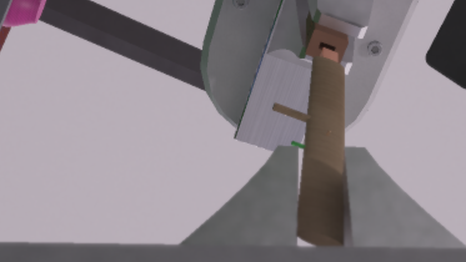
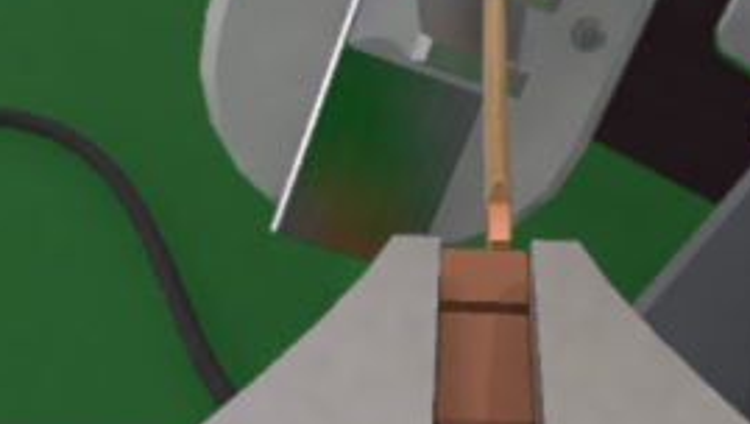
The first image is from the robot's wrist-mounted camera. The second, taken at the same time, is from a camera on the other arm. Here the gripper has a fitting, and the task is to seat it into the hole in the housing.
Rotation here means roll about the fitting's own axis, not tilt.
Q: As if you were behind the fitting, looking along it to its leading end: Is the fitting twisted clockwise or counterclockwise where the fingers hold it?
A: clockwise

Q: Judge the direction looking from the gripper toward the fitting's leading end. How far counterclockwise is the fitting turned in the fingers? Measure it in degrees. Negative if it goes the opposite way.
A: -20

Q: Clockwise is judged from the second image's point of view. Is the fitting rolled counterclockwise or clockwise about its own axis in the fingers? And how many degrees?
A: counterclockwise, 20°

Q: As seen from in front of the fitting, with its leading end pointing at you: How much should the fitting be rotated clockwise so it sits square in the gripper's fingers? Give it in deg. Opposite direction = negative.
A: +20
